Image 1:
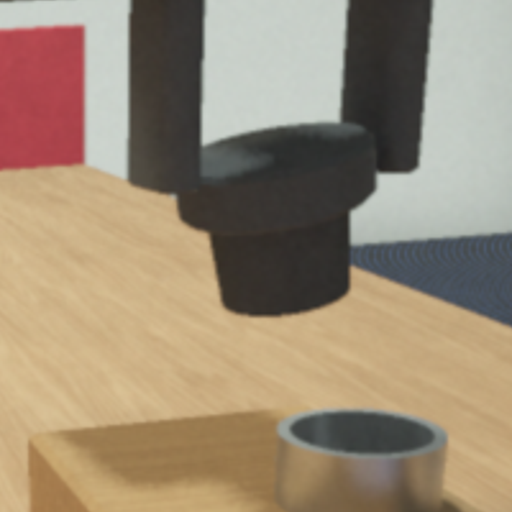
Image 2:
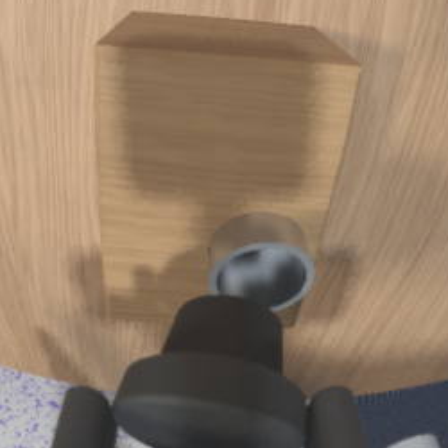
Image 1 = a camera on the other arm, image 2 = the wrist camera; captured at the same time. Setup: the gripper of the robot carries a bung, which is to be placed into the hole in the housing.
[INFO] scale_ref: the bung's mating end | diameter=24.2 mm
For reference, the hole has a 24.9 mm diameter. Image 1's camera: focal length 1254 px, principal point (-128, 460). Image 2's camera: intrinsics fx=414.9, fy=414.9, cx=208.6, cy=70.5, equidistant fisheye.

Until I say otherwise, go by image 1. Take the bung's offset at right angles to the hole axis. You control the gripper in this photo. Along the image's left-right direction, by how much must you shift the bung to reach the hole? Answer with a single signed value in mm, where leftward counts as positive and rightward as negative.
-14.6 mm
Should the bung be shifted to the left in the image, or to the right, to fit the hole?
It should be shifted to the right.
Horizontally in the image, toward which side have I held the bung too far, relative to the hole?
The left.
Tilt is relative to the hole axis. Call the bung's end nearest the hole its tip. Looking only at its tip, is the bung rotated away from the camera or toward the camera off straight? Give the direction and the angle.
Away from the camera, 8.2°
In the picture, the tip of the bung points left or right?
right
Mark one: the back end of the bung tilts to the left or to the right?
left
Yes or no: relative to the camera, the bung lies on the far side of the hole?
Yes
